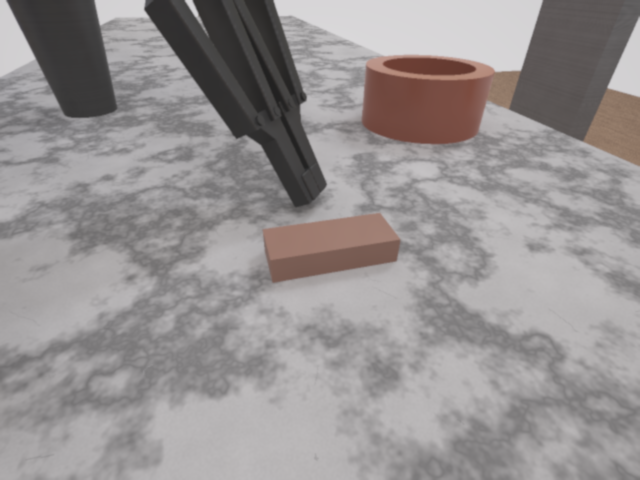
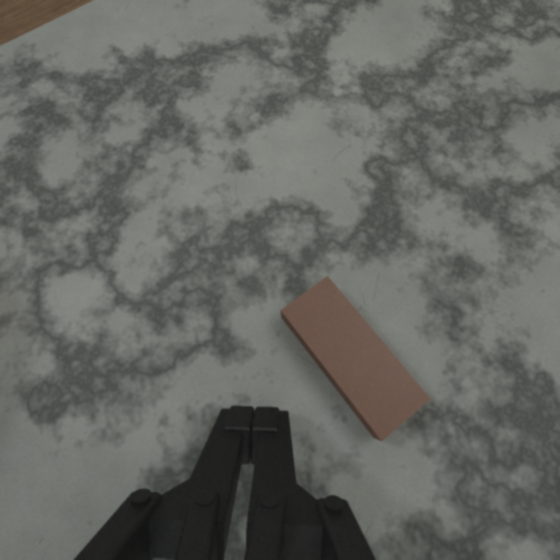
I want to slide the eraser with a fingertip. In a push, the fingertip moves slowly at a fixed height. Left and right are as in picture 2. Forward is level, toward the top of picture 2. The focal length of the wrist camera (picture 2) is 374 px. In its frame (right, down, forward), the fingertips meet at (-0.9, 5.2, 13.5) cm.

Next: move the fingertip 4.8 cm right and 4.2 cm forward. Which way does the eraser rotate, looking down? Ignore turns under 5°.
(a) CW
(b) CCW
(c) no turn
a

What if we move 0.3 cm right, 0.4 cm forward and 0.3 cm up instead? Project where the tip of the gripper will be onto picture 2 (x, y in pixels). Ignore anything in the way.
(261, 409)

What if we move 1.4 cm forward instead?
(255, 383)

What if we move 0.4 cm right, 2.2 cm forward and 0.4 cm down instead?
(266, 360)

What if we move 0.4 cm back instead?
(254, 433)
